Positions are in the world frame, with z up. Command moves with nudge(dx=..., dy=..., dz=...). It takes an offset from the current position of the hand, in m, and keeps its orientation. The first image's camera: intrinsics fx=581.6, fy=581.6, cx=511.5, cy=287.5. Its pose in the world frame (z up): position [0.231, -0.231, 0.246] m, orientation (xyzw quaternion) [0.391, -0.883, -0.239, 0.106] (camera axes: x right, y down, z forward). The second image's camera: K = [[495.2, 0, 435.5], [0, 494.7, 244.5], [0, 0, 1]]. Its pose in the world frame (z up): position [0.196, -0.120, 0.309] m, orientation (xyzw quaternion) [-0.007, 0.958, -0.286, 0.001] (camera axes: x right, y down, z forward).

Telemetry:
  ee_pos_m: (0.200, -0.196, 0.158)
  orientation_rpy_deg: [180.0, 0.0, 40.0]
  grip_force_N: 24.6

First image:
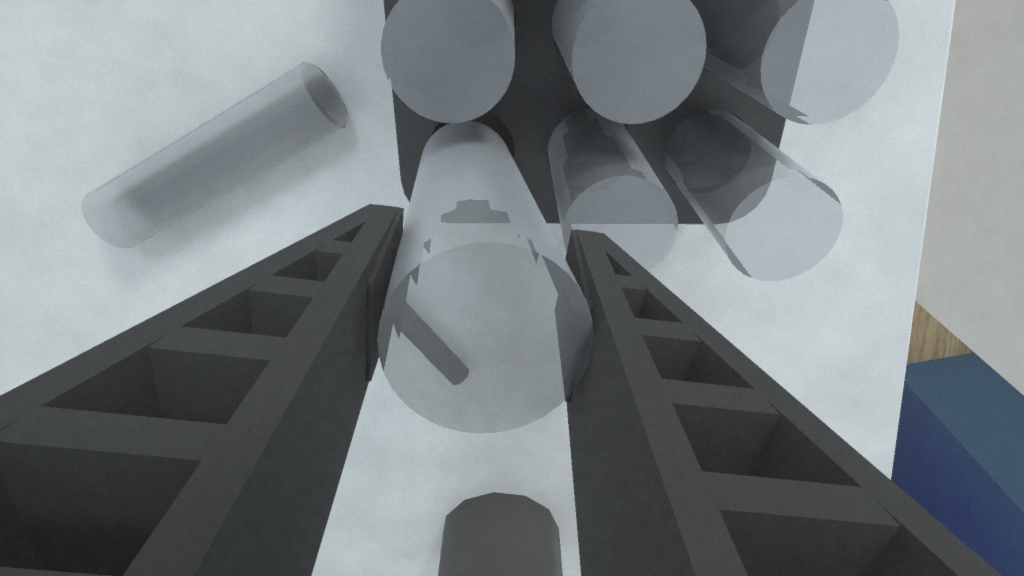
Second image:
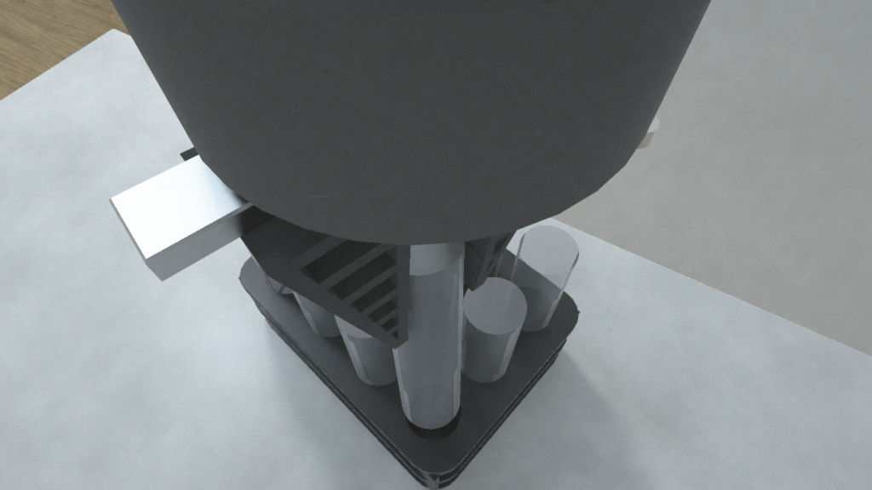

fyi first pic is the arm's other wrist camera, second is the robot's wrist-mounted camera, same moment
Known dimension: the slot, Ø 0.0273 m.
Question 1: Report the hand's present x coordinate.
0.200 m
